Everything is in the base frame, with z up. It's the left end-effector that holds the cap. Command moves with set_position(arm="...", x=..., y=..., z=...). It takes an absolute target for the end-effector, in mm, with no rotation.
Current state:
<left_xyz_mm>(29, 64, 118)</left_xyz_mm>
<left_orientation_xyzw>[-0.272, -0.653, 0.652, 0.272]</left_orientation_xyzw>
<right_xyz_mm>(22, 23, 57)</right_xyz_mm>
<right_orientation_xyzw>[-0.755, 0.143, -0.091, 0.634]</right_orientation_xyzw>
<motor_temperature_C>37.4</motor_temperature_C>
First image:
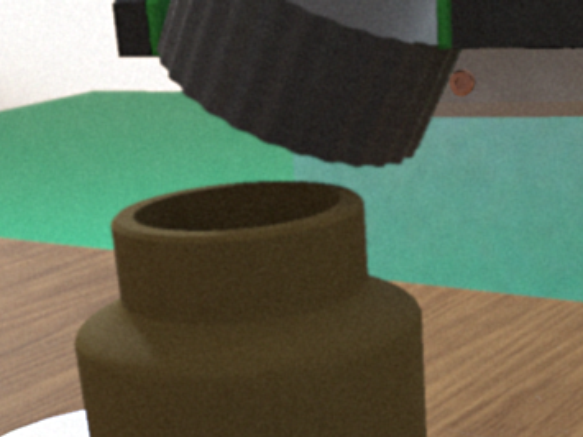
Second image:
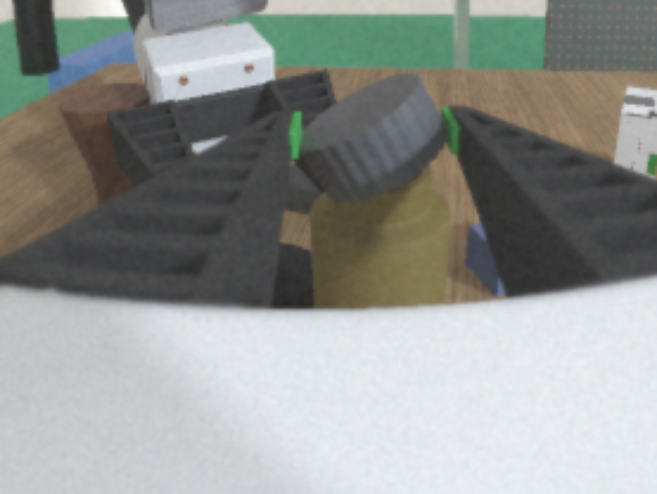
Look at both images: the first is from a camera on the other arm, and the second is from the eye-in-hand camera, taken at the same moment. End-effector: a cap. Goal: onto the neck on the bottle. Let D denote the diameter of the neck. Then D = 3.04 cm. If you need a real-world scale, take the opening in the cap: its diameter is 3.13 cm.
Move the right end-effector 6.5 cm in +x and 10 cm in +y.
set_position(arm="right", x=87, y=123, z=57)
